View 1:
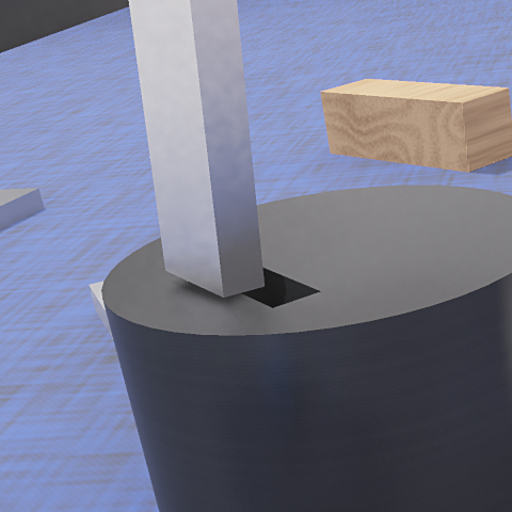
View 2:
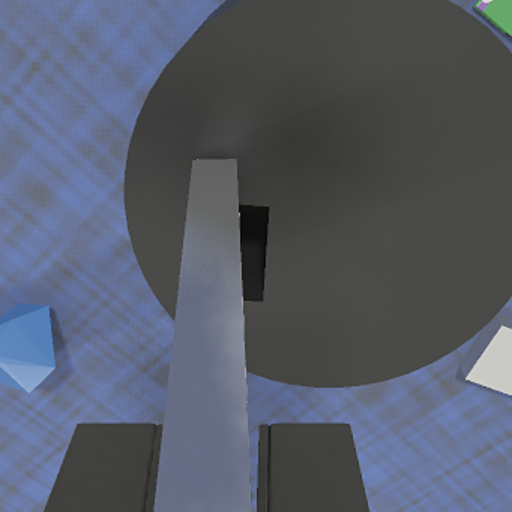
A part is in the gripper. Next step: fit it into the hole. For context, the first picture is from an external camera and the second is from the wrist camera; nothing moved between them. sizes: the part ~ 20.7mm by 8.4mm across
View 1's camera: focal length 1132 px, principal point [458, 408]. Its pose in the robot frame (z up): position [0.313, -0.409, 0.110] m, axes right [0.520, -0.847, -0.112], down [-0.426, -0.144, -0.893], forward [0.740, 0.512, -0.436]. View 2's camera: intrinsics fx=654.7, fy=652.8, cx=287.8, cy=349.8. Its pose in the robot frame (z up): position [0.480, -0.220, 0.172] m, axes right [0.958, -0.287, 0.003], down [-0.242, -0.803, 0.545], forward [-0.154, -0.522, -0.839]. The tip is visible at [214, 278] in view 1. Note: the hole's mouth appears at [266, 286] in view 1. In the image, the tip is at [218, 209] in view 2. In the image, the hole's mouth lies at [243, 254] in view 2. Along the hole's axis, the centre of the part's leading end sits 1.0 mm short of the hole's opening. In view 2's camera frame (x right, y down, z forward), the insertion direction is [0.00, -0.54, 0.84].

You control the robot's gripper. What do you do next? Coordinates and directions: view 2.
Tilt the part's tail end 5° left and 2° towards the camera, pivoting on its tip. Roll it 5° clockwise, as seen from its tail end. Move the part 7 mm right and 9 mm away from the camera. Then slide it straight in.
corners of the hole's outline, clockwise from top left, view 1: [215, 281], [261, 266], [321, 291], [272, 308]
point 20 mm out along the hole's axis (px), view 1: [245, 176]
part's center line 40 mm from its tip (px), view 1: [187, 50]
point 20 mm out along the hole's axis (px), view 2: [237, 300]
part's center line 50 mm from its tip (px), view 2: [215, 358]
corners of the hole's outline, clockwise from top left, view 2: [221, 203], [269, 206], [263, 302], [218, 299]
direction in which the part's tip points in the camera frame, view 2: [-0.08, -0.59, 0.80]
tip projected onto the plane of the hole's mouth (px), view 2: [218, 207]
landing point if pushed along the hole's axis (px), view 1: [215, 283]
